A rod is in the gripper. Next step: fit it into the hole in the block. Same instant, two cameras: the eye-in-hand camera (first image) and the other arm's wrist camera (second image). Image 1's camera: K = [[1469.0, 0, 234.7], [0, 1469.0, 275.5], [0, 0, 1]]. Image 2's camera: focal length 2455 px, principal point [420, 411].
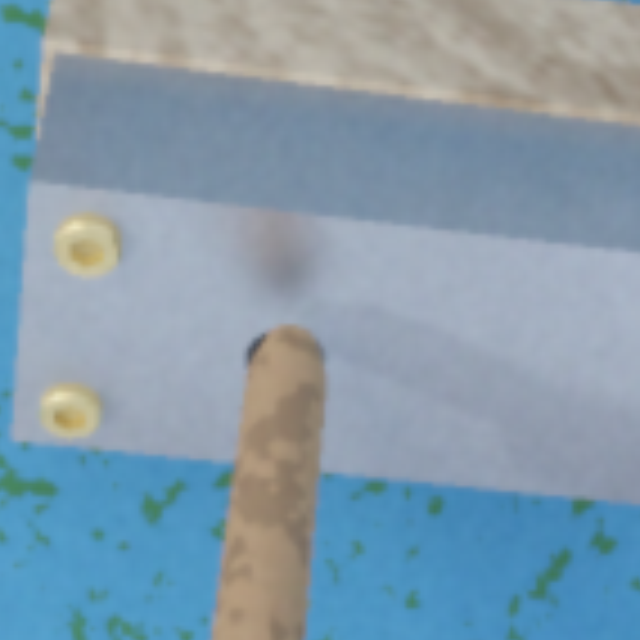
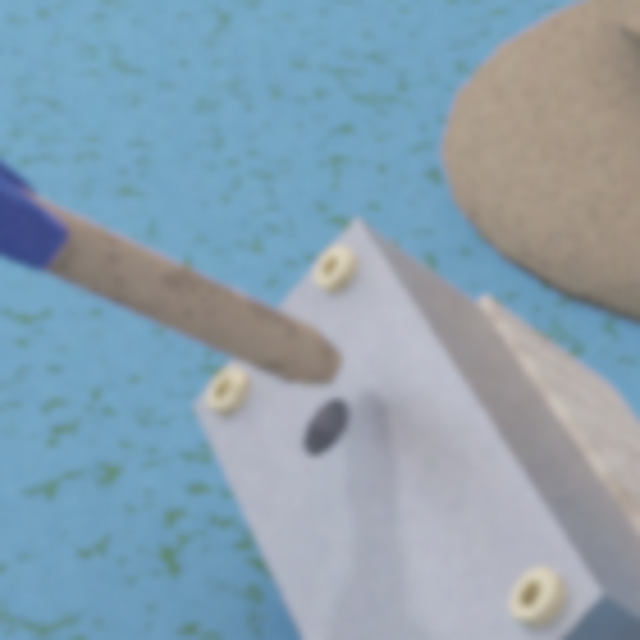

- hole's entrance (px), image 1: [285, 359]

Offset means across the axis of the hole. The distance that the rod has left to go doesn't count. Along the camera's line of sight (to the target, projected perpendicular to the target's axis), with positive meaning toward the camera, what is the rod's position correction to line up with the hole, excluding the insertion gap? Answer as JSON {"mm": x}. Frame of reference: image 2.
{"mm": -1.1}

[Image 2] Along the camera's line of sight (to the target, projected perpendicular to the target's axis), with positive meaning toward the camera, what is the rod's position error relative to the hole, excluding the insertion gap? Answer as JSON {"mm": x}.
{"mm": 1.1}
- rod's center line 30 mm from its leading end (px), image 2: [100, 262]
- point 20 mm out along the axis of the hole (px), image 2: [195, 344]
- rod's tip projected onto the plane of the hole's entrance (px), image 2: [358, 386]
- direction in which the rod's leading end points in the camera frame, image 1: [0.11, -0.72, 0.68]
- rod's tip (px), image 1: [291, 340]
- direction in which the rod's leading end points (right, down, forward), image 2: [0.81, 0.37, 0.46]

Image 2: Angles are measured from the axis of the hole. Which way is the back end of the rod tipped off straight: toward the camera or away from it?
The back end is tipped away from the camera.
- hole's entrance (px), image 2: [326, 427]
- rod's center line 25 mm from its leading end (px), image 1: [264, 585]
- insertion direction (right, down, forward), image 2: [0.69, 0.45, 0.57]
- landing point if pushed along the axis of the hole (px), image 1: [289, 310]
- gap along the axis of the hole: 4.2 mm
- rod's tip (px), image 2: [332, 369]
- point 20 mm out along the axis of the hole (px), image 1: [291, 519]

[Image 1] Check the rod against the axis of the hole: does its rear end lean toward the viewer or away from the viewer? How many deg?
away, 8.2 degrees

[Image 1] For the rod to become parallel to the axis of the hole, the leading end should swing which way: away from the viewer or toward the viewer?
away
